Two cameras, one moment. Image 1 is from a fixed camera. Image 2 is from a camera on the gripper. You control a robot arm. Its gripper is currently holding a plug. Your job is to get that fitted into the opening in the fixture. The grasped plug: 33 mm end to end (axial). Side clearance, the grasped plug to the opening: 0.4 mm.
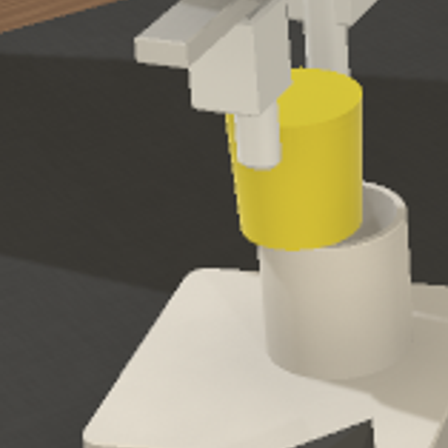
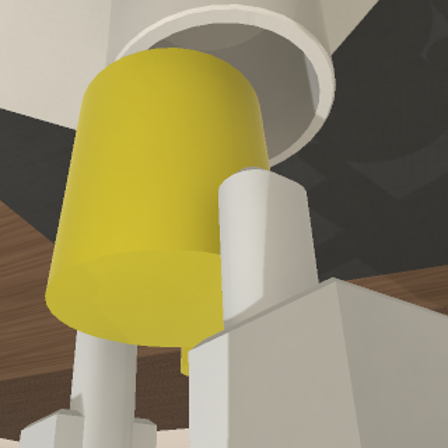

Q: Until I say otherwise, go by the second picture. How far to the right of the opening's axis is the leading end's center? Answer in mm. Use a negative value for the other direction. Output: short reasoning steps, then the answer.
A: Leading end at [170, 123], opening at [217, 111]
Gap along the axis ≈ 0.2 mm
Pushed straight in, it lands at [170, 122]
Its miss has a component of 47.0 px to the left
Scale that way ≈ 6.19 px/mm
Offset = 47.0 / 6.19 = 7.6 mm
=> -7.6
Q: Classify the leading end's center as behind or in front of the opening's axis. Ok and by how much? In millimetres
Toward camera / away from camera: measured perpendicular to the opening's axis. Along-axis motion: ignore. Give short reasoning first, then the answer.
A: The second picture: leading end at [170, 123], opening at [217, 111]
The first picture: leading end at [301, 221], opening at [331, 213]
Let g be the gap along the axis, d the offset away from the second picture's camera, and s the offset to the right in the second picture
s ≈ -7.6 mm
In the second picture it looks 1.3 mm out along the axis: 0.72 g + 0.7 d + 0.04 s = 1.3
In the first picture it looks -1.4 mm out along the axis: 0.89 g - 0.46 d + 0.07 s = -1.4
Solving: g = 0.1 mm, d = 2.2 mm
=> Behind, 2.2 mm
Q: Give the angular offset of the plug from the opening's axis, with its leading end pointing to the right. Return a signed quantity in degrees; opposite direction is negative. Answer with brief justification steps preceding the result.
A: Leading end at [170, 123]
30 mm back along its center line: [168, 289]
If it were straight, that would be at [168, 288]
The difference has a component of 0.0 px to the left
At about 7.25 px/mm, that's 0.0 / 7.25 = 0.0 mm
Its back end leans asin(0.0 / 30) = 0° that way
=> 0
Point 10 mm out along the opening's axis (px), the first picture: [328, 176]
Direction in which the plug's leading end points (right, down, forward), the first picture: [0.03, 0.92, 0.38]
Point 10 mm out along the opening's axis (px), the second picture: [219, 160]
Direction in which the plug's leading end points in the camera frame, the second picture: [0.01, -0.90, 0.44]
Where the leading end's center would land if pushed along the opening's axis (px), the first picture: [301, 221]
